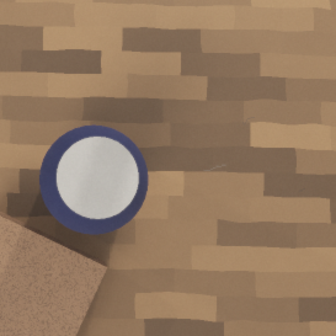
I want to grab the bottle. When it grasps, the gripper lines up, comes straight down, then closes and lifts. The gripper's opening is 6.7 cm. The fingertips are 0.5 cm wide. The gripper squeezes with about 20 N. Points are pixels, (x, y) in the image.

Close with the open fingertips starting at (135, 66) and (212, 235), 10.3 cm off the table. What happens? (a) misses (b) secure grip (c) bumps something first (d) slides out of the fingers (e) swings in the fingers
a
